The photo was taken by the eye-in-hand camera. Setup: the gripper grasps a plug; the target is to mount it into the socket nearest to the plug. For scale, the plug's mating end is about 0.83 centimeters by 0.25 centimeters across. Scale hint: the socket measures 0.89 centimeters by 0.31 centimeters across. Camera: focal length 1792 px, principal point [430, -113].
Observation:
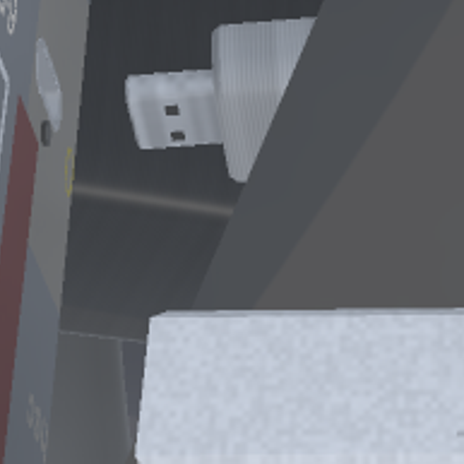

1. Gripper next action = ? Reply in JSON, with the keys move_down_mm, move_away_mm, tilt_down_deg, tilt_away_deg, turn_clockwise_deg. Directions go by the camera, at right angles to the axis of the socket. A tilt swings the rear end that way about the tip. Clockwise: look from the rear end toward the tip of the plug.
{"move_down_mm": -2.5, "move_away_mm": 0.8, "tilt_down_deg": 3, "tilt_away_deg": -2, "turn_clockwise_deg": -3}

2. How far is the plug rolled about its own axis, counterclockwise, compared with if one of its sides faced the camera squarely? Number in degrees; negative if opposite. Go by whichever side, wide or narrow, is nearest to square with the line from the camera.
-34.1

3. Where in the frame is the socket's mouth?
[48, 85]

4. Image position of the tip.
[132, 113]

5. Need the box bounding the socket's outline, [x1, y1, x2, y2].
[37, 46, 59, 122]

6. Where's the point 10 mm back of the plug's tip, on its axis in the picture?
[260, 102]

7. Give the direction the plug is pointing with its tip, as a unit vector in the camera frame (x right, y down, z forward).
[-1.00, 0.08, -0.05]

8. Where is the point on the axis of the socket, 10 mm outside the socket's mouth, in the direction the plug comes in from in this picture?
[175, 80]

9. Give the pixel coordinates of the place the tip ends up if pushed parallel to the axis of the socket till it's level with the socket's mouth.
[47, 117]

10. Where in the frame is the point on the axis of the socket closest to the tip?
[133, 81]

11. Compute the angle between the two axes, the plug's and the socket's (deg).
3.2°
